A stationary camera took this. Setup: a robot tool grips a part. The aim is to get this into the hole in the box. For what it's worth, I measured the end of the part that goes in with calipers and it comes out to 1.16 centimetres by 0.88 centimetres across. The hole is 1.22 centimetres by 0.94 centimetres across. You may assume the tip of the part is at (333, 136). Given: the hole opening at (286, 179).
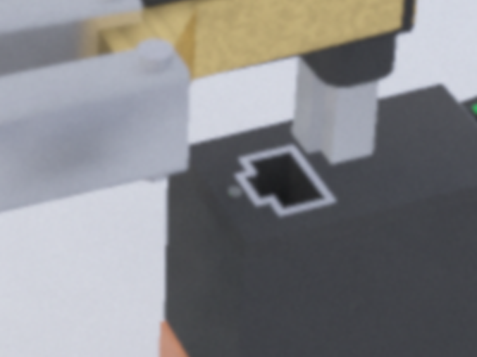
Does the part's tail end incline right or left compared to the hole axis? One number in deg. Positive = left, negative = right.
-1
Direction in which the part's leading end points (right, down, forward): [0.04, 0.86, 0.51]
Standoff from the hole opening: 1.1 cm
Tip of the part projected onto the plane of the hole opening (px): (329, 193)
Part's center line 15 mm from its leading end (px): (340, 55)
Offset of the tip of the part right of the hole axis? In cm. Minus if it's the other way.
0.6
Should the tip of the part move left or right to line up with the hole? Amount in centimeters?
Left, 0.6 cm
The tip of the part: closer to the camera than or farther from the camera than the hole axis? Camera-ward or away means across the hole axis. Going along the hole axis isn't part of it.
Closer
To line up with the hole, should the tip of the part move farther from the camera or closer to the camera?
Farther
